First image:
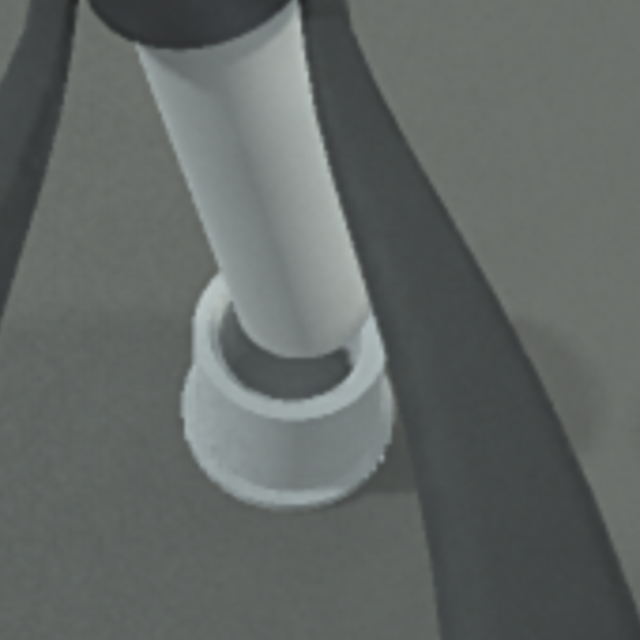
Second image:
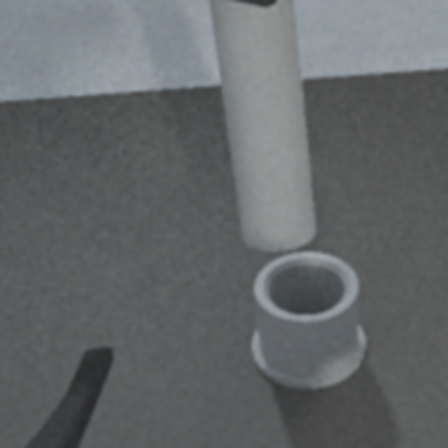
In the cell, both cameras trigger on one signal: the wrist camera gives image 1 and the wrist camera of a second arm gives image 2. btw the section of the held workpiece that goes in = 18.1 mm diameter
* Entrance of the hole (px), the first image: (290, 330)
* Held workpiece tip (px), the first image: (305, 294)
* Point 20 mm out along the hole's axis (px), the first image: (293, 249)
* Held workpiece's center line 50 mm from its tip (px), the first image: (228, 53)
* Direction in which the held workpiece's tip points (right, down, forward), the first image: [0.21, 0.67, 0.72]
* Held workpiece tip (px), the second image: (279, 233)
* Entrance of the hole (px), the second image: (306, 285)
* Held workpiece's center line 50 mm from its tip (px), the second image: (255, 30)
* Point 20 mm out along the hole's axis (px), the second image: (304, 224)
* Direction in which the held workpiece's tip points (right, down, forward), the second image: [0.08, 0.83, 0.56]
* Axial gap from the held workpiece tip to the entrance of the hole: 20 mm
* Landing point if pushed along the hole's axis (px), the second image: (282, 292)
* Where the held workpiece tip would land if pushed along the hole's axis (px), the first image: (301, 372)
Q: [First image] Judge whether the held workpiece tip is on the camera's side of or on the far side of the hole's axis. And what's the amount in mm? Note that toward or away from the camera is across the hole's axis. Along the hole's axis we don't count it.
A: Camera's side, 6 mm
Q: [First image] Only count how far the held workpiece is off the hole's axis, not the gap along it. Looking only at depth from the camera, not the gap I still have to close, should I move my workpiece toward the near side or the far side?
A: Toward the far side.
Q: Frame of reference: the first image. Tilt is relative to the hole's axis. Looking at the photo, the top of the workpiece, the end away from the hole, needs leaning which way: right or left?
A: right
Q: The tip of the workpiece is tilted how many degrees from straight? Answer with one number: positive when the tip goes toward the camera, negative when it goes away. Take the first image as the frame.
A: -2°
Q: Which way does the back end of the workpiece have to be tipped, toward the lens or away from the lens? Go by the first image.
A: Away from the lens
